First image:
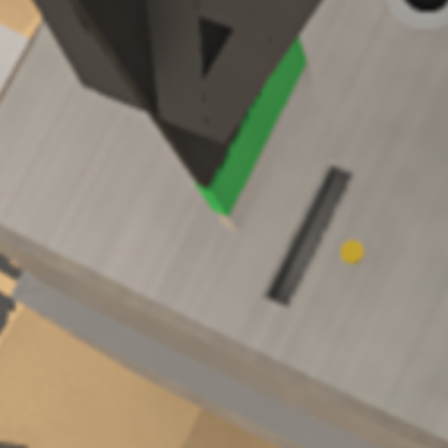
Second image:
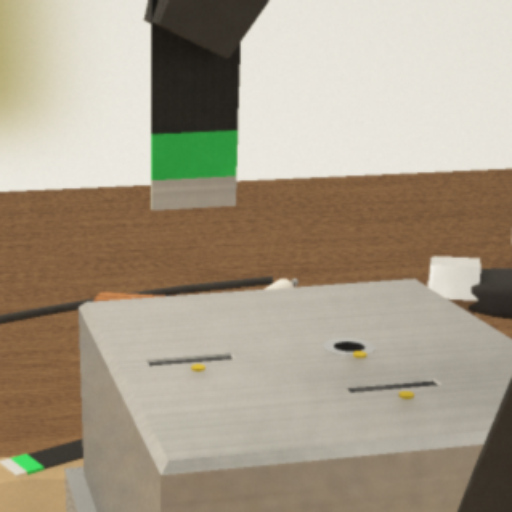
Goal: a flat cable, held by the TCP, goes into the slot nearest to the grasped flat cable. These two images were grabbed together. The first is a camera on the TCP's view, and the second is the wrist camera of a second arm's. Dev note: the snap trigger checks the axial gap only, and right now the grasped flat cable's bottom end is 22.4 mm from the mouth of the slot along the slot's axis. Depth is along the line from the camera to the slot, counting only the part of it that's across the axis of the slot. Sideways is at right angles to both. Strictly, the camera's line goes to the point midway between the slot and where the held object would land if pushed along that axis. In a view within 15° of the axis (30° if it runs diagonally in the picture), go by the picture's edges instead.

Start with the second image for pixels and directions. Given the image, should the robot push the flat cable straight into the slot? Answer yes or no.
Yes. It's lined up and straight, so slide it straight in.

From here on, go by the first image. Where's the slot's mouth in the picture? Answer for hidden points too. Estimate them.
(309, 233)

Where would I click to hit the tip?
(270, 153)

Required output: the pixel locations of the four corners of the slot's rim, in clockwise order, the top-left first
(331, 163), (351, 172), (286, 304), (266, 294)

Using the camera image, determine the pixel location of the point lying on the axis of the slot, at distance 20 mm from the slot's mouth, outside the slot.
(275, 162)

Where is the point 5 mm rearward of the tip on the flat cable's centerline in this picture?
(258, 130)

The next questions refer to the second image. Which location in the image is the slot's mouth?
(191, 359)

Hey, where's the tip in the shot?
(193, 207)

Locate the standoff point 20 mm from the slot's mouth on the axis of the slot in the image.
(193, 224)

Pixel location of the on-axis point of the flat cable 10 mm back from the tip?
(194, 131)

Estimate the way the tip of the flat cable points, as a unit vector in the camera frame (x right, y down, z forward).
[0.02, 0.90, 0.44]

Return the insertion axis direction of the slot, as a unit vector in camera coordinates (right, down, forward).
[0.02, 0.90, 0.44]

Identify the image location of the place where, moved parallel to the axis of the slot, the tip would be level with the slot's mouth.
(190, 359)

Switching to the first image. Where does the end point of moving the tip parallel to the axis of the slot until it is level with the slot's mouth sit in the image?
(309, 234)

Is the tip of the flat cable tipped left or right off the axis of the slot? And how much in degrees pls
0 degrees
